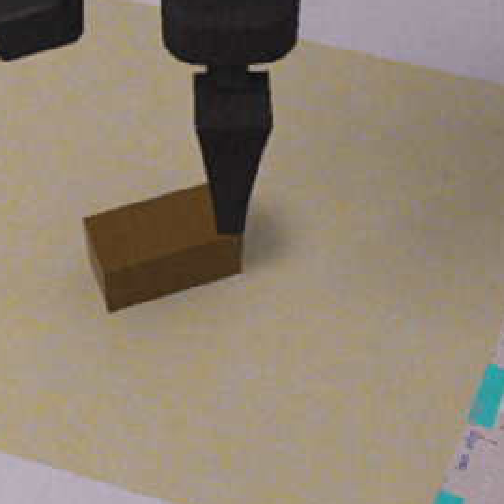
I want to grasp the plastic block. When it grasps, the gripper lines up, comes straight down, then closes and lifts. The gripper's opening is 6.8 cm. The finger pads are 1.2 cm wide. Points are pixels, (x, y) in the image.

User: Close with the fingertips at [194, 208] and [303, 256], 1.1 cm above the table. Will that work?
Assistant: No.
